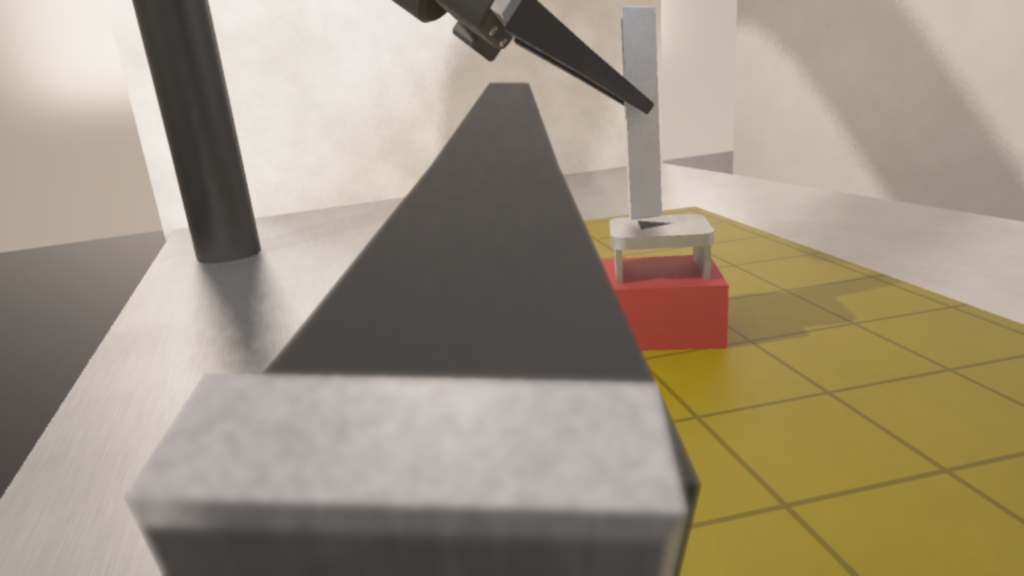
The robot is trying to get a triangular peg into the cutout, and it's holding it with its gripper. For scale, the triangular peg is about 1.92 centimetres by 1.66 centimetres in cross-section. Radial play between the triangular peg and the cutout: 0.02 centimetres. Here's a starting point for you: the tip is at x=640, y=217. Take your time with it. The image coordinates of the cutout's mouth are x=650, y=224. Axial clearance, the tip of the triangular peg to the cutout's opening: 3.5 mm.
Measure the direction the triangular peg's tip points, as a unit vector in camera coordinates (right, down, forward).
[0.08, 0.98, 0.20]
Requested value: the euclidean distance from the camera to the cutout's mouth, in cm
35.0 cm
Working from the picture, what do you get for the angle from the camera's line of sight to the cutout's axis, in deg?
76.9
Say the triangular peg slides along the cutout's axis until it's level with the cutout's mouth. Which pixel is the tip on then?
x=640, y=224
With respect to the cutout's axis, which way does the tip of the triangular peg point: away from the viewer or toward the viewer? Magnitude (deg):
6.5 deg toward
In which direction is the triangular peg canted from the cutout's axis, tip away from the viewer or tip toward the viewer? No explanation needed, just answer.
Toward
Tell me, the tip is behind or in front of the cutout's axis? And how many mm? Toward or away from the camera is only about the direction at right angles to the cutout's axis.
Can't tell exactly from this view: probably between 4.0 mm in front and 6.0 mm behind. A closer look or another angle would help.
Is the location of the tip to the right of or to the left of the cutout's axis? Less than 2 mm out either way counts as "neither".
Left
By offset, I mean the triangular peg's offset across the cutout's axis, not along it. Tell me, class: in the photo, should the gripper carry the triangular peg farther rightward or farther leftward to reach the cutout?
It should carry it farther rightward.
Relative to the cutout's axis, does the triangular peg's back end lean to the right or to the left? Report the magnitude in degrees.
1.1 deg left
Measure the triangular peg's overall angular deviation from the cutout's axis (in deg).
6.6
